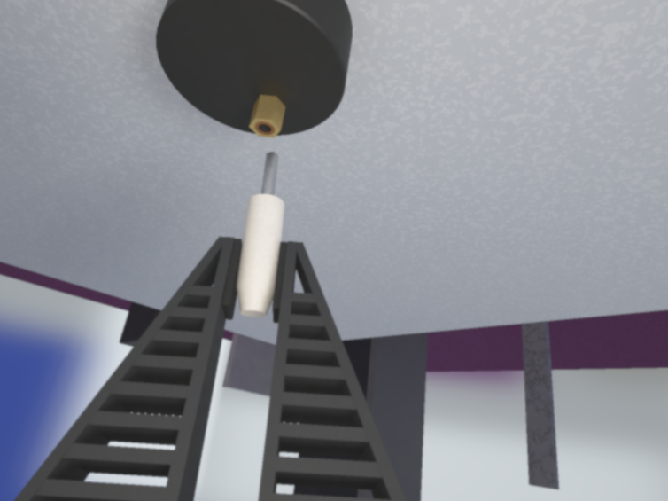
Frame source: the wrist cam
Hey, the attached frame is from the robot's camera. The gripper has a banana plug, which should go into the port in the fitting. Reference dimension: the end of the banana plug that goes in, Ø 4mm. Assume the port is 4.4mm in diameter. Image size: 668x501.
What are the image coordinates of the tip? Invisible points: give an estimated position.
[272, 154]
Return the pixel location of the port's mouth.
[264, 128]
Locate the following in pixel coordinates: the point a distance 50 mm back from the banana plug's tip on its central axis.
[254, 306]
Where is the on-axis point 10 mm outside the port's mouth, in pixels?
[259, 153]
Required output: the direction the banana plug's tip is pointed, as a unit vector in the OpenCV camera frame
[0.06, -0.91, 0.40]
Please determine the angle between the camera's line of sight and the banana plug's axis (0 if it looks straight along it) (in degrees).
54.4 degrees
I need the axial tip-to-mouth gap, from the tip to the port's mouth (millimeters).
10.6 mm
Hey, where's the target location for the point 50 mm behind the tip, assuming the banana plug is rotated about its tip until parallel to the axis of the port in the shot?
[240, 305]
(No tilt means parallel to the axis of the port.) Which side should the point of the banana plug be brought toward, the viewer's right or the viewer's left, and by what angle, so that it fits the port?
The viewer's right, 4.2°
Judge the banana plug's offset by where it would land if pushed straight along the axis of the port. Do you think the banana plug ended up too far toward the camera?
Yes
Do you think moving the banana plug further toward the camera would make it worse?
Yes
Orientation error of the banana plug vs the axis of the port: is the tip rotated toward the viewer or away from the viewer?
Away
